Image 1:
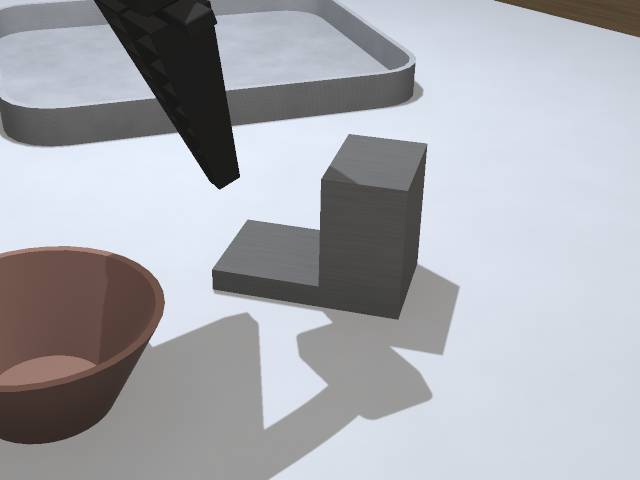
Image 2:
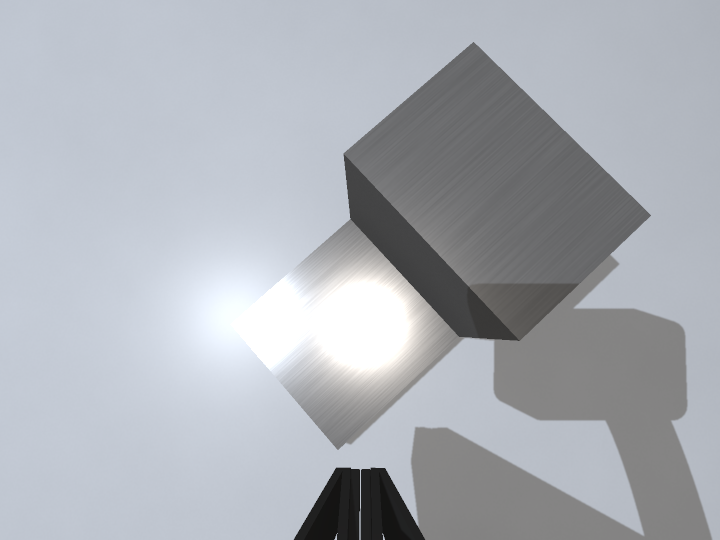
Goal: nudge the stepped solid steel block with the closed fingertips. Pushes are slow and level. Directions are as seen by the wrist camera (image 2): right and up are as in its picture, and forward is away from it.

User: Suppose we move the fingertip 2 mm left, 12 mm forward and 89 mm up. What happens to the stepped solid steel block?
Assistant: It slides, and turns clockwise by about 20° (seen from above).

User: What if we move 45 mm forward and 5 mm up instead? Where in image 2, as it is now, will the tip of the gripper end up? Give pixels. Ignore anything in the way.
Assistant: (360, 403)

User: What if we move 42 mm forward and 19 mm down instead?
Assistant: (360, 484)

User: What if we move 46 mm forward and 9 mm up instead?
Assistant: (360, 388)

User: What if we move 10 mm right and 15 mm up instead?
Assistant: (409, 416)

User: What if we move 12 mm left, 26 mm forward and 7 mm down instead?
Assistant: (313, 467)

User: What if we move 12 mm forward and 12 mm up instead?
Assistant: (358, 415)

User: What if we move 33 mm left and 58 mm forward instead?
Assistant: (263, 404)
